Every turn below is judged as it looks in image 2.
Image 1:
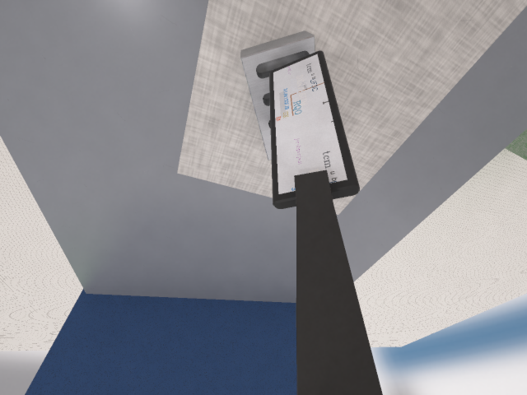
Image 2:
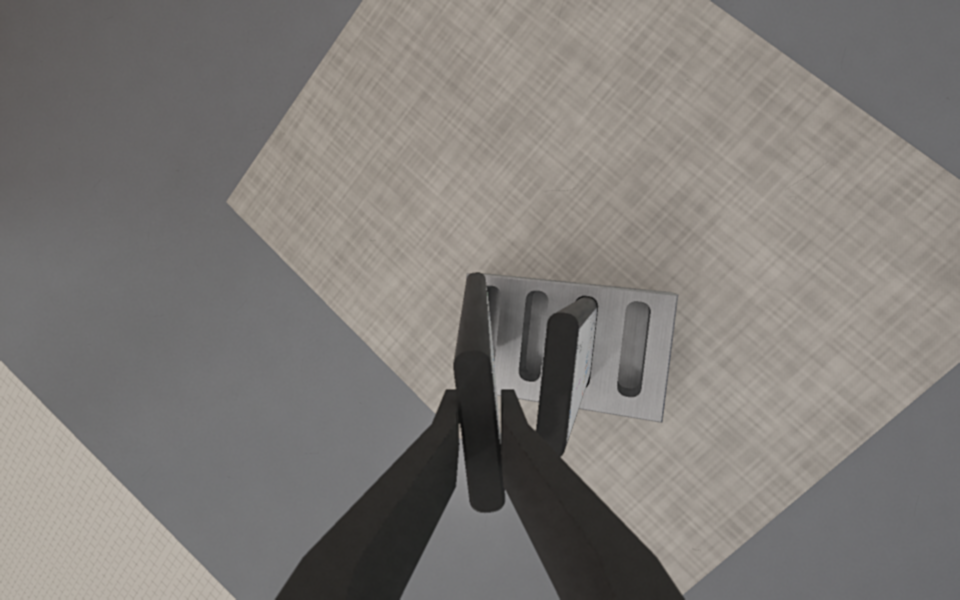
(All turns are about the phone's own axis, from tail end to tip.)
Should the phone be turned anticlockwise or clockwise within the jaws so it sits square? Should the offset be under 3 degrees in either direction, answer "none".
Clockwise
